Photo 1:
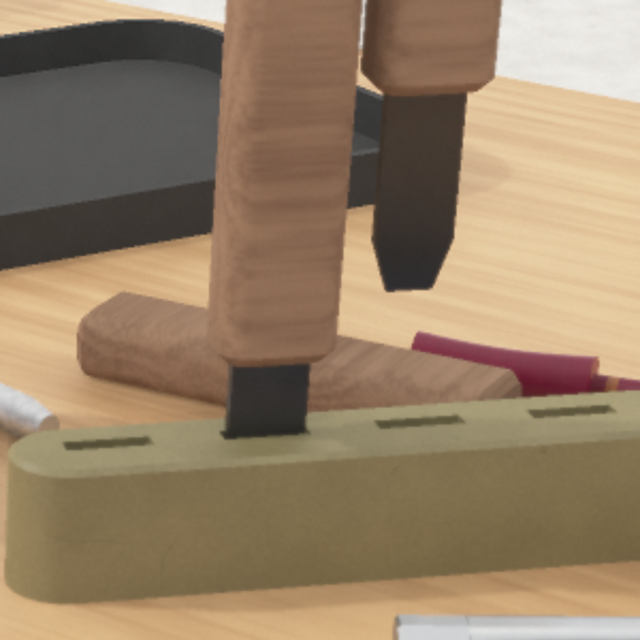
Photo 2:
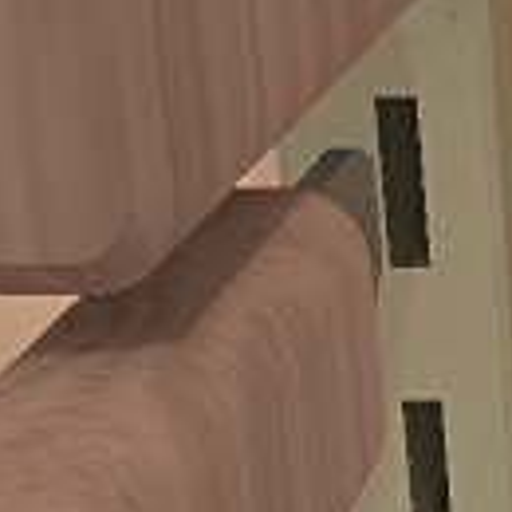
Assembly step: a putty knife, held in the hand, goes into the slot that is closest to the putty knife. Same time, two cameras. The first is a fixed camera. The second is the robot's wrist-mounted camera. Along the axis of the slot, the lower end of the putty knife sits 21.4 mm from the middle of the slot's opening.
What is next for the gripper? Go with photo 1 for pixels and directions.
Shift the putty knife 3.5 mm right. Then push it straight in.
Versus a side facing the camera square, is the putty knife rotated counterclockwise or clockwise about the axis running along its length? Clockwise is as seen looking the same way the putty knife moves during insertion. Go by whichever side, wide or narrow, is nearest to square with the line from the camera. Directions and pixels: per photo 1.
counterclockwise
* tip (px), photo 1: (408, 289)
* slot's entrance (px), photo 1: (419, 421)
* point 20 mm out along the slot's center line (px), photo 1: (430, 300)
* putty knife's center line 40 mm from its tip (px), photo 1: (430, 33)
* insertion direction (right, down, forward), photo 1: [0.01, 0.90, 0.44]
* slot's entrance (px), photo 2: (402, 183)
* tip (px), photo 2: (371, 208)
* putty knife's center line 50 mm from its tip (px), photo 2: (210, 428)
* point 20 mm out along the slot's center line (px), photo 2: (357, 246)
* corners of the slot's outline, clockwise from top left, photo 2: (373, 96), (416, 96), (430, 268), (389, 268)
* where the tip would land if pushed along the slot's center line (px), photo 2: (419, 144)
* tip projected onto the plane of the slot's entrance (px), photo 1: (396, 419)
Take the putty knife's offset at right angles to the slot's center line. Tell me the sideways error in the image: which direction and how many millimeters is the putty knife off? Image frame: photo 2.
Right, 1.6 mm
